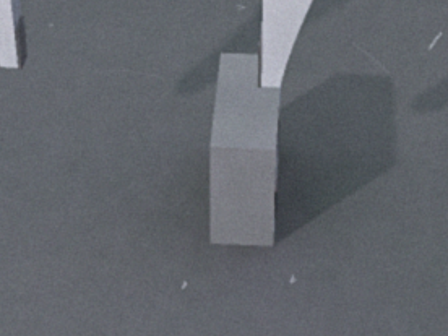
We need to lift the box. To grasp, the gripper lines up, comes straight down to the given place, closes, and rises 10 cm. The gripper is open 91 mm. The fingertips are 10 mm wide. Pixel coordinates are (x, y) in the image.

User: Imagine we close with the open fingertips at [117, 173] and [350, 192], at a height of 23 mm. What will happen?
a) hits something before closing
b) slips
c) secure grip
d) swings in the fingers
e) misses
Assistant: c
